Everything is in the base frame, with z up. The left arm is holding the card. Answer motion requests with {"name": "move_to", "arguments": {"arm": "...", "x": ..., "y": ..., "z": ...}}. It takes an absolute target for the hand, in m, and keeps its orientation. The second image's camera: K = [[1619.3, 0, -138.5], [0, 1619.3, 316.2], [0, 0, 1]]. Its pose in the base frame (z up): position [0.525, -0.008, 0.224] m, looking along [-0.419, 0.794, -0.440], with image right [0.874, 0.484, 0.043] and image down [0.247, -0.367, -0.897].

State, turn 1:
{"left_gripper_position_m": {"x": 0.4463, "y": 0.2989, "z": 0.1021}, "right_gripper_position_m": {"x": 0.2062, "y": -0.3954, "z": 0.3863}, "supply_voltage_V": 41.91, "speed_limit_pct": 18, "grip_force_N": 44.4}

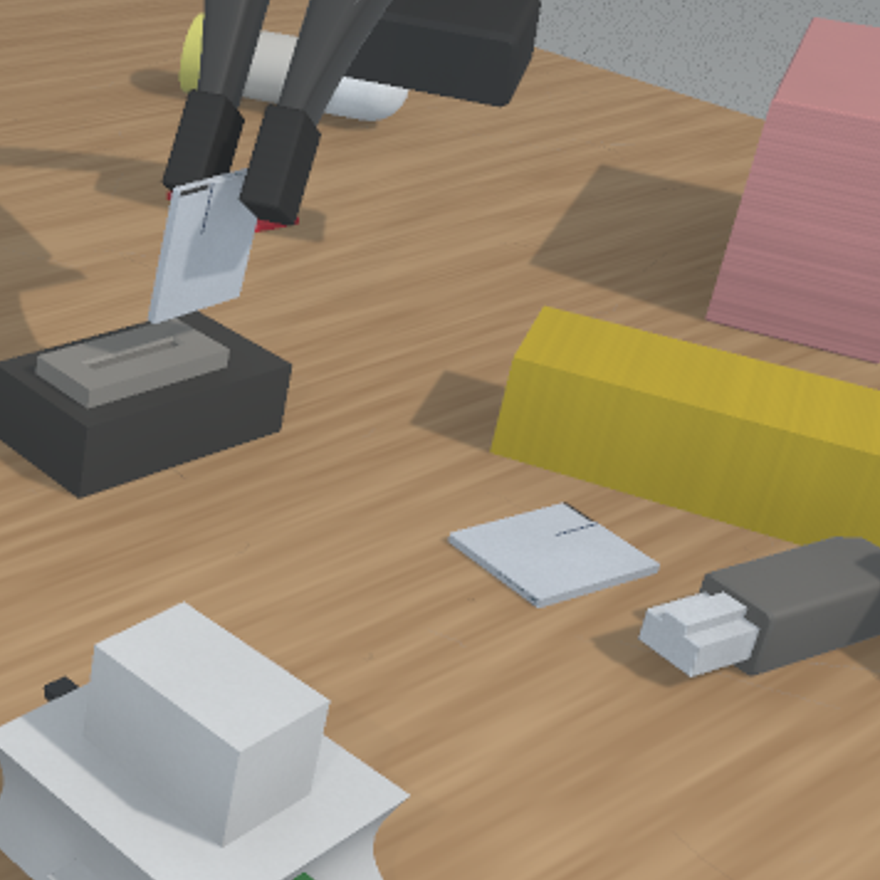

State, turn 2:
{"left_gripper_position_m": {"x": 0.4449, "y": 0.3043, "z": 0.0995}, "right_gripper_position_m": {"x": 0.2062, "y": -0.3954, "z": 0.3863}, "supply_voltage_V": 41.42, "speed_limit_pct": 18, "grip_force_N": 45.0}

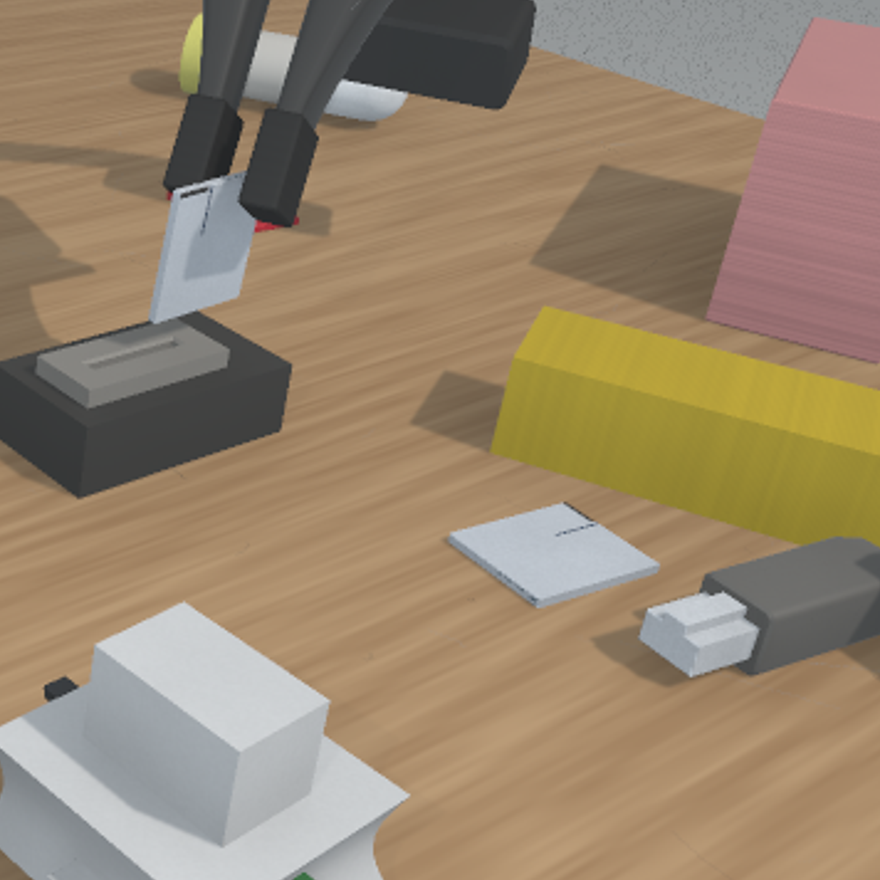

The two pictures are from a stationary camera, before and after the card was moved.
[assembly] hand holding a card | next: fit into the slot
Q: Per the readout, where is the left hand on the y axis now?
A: 0.3043 m
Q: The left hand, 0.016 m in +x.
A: {"name": "move_to", "arguments": {"arm": "left", "x": 0.4609, "y": 0.3043, "z": 0.0995}}
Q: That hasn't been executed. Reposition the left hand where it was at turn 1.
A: {"name": "move_to", "arguments": {"arm": "left", "x": 0.4463, "y": 0.2989, "z": 0.1021}}
